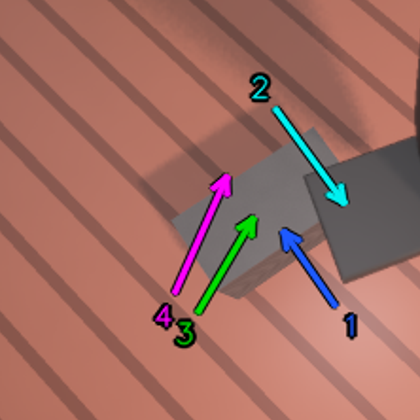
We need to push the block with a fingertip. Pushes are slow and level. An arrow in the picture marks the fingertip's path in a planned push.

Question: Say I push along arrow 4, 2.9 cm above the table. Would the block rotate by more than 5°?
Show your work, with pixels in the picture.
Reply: The push goes from [175, 292] to [226, 177].
In the picture, it goes mostly up.
The center of mass is at [274, 216]. Projected to the push's height, it's at [271, 211].
The push's line passes left of the center of mass.
Pushing up, left of the center of mass, turns it clockwise.
Answer: Yes.
